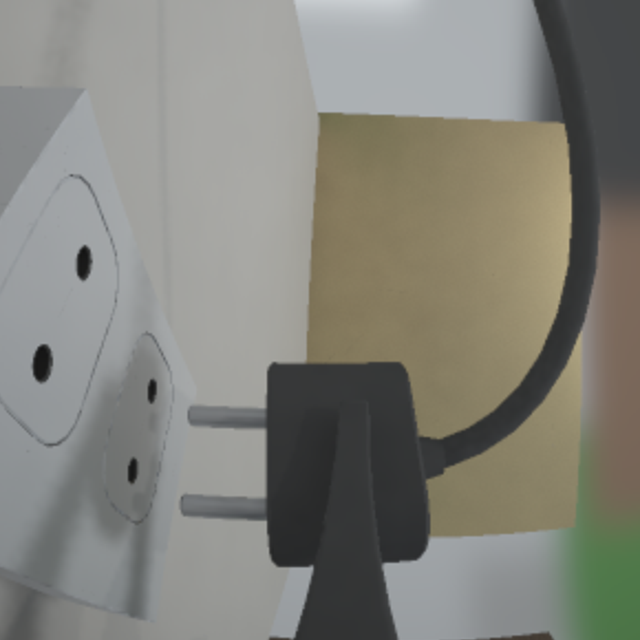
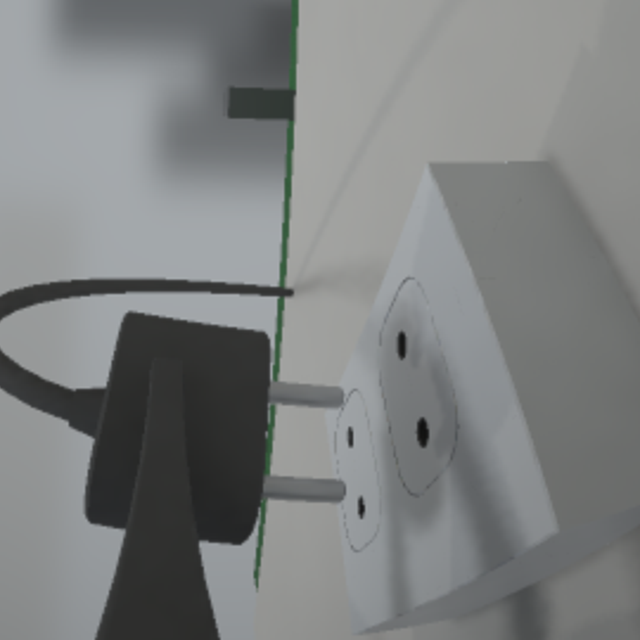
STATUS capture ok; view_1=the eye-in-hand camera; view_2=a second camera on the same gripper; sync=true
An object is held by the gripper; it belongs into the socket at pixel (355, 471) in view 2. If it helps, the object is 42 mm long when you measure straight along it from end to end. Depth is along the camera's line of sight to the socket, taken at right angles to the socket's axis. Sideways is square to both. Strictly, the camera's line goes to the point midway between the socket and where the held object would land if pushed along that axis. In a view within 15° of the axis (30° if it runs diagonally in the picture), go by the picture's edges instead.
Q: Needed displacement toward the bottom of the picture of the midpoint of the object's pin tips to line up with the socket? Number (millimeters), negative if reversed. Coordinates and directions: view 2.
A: 6.3
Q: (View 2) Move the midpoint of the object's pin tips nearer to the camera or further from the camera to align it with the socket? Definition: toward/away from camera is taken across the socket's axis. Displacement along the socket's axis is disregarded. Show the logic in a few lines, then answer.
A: View 2: tip at (342, 443), socket at (355, 471)
View 1: tip at (185, 458), socket at (63, 310)
Let g be the gap along the axis, d the offset away from view 2's camera, and s the offset downward in view 2
s ≈ -6.3 mm
In view 2 it looks 2.1 mm out along the axis: 0.96 g + 0.27 d + 0.01 s = 2.1
In view 1 it looks 25.3 mm across the axis (down is positive): -0.8 d + 0.6 s = 25.3
Solving: g = 12.5 mm, d = -36.4 mm
Answer: Further
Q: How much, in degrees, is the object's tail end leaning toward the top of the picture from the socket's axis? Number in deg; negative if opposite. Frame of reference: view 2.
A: 7
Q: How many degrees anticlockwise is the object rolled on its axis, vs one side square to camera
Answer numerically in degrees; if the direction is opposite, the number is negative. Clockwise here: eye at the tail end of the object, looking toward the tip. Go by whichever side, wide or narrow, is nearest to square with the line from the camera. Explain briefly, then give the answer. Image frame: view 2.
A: Across its tip, its midline runs from (341, 388) to (343, 502)
Square to the camera, that would run from (348, 382) to (335, 504)
So it's rolled about 22° anticlockwise
Answer: 22
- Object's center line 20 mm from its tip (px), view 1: (291, 462)
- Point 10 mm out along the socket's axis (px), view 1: (122, 319)
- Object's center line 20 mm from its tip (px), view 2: (232, 434)
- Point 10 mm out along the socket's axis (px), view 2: (314, 474)
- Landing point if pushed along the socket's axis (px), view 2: (408, 437)
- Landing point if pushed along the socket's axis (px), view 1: (124, 448)
